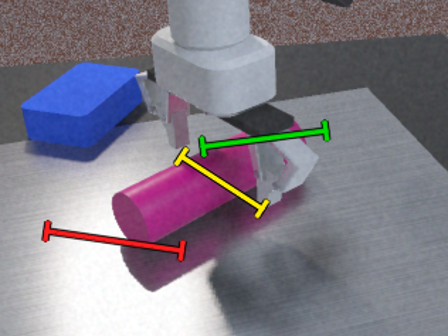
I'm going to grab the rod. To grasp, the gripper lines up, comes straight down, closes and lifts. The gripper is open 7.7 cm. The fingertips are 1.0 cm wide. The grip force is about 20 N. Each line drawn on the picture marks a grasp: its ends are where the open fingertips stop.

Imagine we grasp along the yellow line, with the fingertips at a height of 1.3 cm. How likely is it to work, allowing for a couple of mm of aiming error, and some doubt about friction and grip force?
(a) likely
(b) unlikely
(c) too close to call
a
